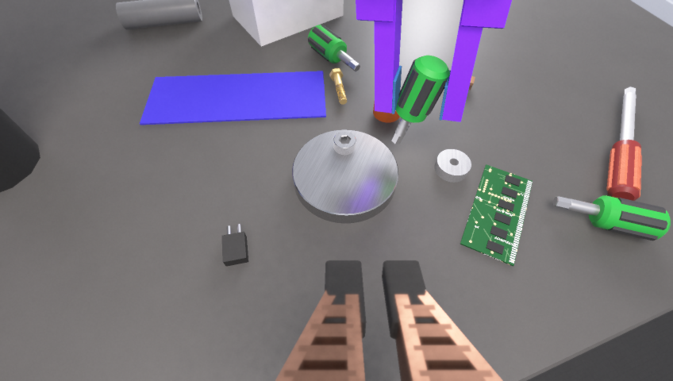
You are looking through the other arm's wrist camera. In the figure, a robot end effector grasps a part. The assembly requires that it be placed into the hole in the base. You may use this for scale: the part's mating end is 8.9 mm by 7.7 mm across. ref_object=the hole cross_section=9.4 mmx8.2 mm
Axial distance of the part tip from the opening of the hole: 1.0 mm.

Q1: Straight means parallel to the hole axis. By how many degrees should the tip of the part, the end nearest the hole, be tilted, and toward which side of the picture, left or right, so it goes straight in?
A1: 11° to the right

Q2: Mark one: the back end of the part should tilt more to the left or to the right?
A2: left

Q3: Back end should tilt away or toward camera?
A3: toward

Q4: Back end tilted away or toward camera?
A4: away

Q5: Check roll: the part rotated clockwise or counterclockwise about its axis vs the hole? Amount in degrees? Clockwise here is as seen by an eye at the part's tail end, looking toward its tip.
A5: Unclear from this view: somewhere between 4 degrees clockwise and 27 degrees counterclockwise. A closer look or another angle would help.

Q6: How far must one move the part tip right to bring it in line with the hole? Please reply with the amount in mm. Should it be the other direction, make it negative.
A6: -43.8

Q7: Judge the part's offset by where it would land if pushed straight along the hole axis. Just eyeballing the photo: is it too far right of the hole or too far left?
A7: It's too far right.
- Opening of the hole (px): [344, 139]
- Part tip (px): [396, 141]
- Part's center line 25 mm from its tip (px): [406, 119]
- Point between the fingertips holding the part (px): [418, 109]
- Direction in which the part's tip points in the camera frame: [-0.21, 0.58, 0.78]
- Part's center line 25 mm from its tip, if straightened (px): [400, 120]
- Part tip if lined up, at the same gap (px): [344, 138]
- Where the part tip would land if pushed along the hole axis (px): [395, 141]
